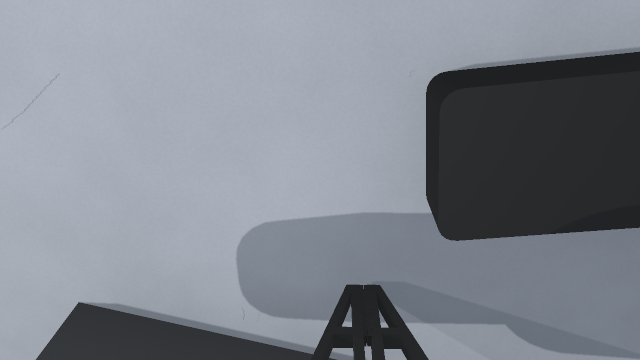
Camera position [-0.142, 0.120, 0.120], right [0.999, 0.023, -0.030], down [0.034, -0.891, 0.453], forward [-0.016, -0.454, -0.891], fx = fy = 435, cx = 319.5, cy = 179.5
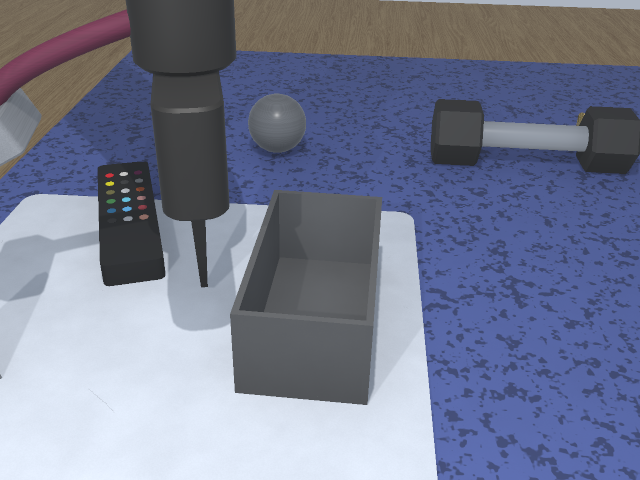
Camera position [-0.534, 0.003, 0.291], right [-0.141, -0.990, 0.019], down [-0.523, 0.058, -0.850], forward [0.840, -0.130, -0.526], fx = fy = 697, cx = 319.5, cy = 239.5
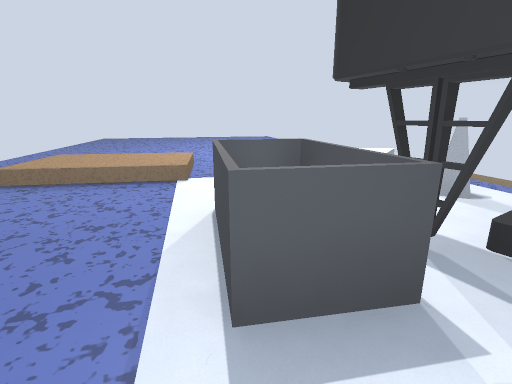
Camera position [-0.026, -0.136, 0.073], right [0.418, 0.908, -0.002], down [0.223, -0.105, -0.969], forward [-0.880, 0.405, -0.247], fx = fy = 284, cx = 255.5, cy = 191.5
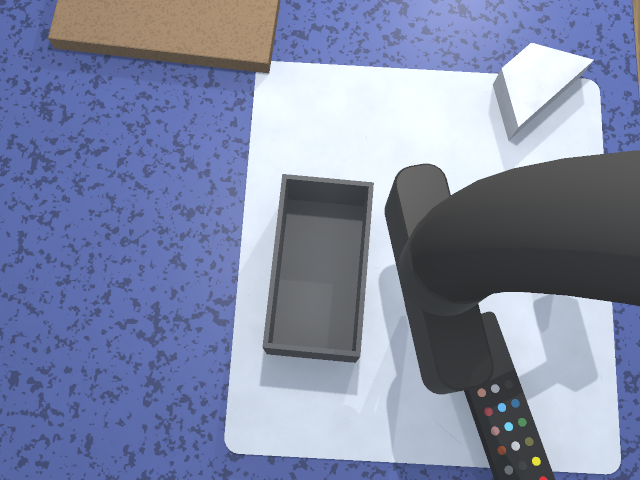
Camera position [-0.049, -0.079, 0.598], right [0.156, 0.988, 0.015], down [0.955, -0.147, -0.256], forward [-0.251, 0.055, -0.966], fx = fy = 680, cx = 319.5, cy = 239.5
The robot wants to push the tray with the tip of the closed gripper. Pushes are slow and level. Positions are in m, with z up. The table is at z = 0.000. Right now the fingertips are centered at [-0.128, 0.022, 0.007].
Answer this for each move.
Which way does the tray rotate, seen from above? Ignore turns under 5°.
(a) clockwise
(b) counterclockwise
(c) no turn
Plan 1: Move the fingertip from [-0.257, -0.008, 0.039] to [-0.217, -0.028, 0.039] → c
